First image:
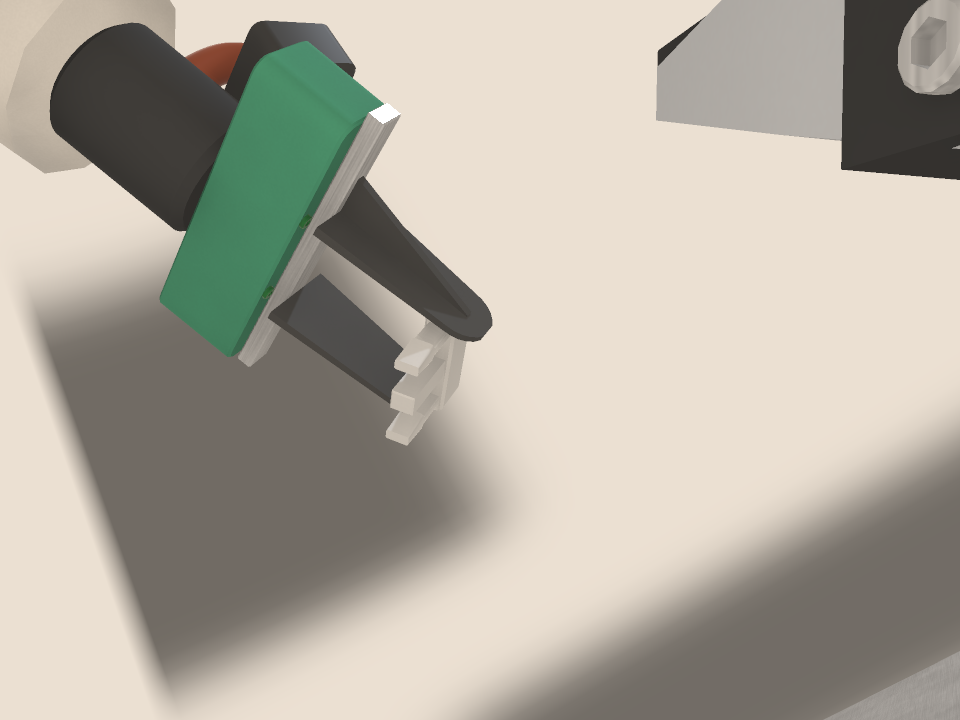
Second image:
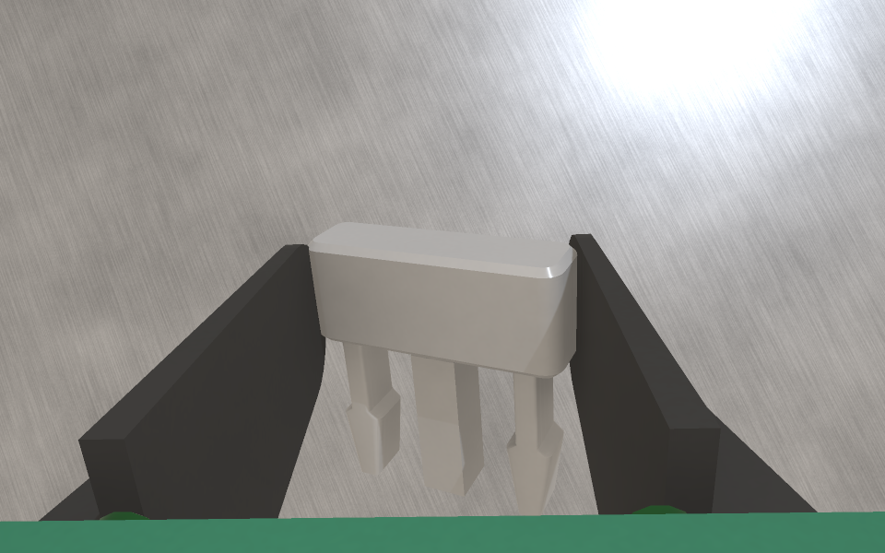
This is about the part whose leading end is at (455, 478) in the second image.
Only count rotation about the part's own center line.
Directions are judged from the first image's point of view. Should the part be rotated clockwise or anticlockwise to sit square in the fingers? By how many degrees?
Clockwise, 23°
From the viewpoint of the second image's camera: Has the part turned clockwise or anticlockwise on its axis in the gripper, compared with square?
Clockwise
